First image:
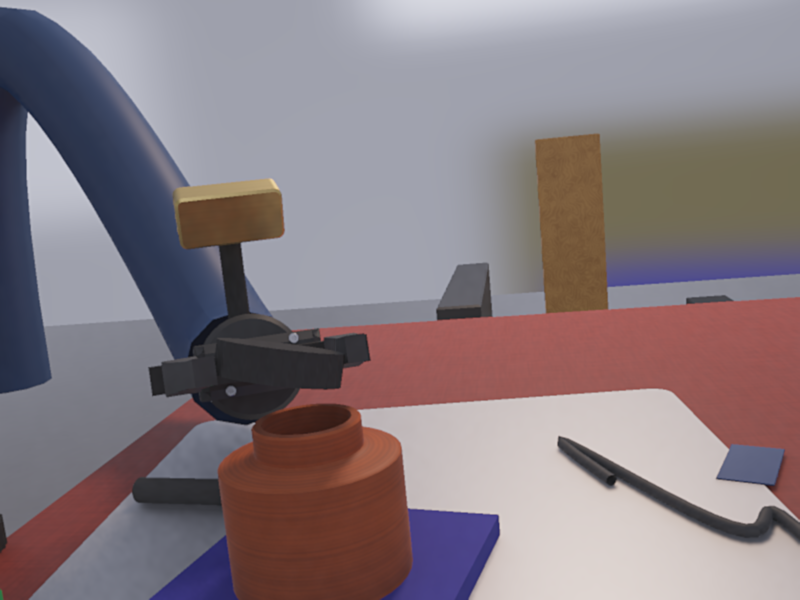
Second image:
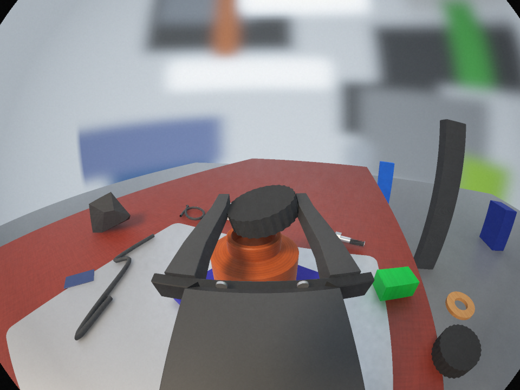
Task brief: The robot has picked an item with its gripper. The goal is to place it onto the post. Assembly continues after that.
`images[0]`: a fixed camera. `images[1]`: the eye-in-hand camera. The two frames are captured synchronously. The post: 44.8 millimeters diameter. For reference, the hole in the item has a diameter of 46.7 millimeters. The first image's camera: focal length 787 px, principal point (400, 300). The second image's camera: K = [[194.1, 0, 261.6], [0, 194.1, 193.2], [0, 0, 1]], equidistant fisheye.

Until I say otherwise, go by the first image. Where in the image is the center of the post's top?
(306, 419)
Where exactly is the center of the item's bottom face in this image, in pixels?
(277, 380)
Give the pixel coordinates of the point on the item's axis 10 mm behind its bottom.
(280, 355)
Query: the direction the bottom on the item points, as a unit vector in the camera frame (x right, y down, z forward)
[-0.13, 0.99, -0.03]
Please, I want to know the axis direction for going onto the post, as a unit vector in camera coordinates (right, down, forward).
[0.09, 0.98, 0.16]
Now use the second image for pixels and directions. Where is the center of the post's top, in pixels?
(253, 234)
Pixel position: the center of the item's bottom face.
(265, 216)
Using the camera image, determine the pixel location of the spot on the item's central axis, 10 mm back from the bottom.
(261, 205)
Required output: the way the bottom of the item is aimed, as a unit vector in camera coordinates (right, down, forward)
[0.27, 0.88, 0.39]
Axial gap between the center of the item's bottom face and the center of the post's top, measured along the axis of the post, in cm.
1.7 cm
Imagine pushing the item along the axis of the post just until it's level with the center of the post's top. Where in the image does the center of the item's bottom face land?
(265, 236)
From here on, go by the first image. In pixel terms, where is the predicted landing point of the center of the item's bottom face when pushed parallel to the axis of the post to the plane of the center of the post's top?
(282, 420)
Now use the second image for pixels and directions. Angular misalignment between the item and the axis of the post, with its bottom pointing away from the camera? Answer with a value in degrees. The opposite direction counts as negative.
+7
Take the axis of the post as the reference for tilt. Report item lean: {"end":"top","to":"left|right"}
{"end":"top","to":"left"}
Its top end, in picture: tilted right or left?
left
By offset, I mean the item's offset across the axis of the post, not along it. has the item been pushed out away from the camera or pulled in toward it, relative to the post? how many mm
pulled in toward the camera, 4 mm
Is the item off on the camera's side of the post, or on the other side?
the camera's side
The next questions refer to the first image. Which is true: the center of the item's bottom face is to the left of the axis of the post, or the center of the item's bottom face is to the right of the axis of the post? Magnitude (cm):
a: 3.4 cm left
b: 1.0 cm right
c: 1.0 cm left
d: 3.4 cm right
c
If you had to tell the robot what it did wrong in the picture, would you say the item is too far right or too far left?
I'd say it's too far left.
